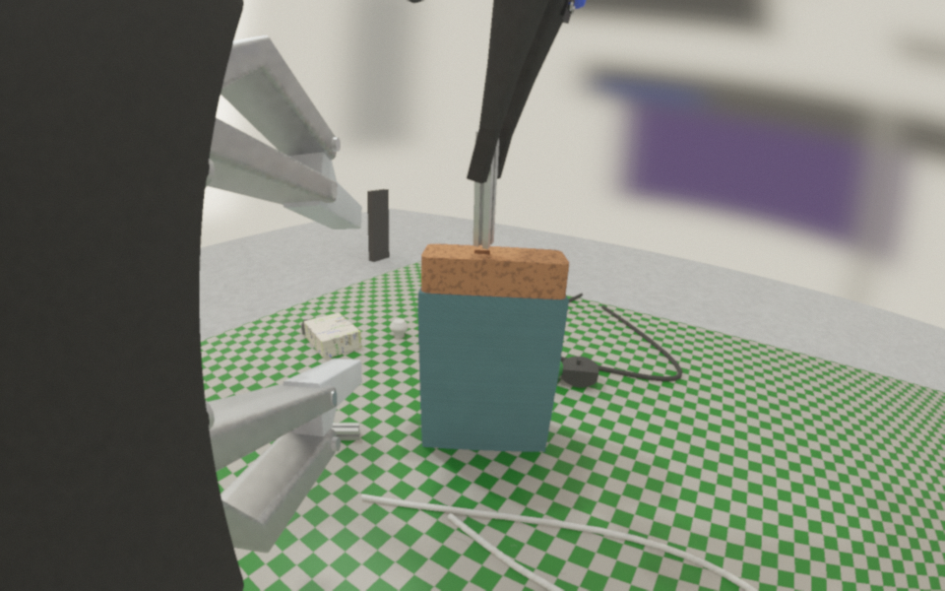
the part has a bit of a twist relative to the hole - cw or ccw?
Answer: cw

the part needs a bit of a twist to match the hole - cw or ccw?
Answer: ccw

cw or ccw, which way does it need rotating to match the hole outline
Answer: ccw

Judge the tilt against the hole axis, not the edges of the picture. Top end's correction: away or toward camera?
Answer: away

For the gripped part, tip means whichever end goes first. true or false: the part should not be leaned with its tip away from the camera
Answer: true

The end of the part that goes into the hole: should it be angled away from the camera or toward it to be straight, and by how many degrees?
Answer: Toward the camera, 17°
